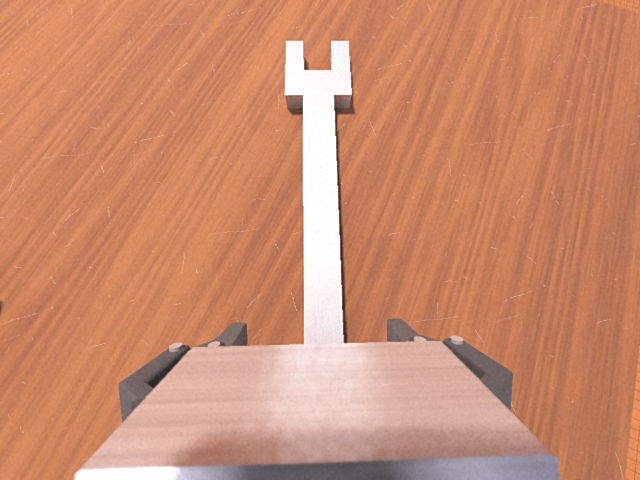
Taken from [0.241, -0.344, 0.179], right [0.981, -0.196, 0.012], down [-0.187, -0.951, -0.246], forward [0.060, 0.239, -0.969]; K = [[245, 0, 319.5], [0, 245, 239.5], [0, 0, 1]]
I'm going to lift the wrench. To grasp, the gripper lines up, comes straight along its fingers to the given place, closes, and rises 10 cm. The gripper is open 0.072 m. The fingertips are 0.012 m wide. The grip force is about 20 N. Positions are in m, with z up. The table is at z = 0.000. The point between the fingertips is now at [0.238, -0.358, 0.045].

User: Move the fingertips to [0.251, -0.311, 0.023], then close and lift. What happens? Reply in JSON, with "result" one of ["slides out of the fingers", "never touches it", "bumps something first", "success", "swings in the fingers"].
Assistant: {"result": "never touches it"}

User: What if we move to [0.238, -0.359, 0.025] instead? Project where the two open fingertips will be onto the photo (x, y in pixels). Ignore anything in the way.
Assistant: [256, 329] and [378, 326]

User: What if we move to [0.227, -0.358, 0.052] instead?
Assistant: [218, 340] and [368, 336]

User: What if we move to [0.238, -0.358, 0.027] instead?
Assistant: [255, 329] and [378, 326]
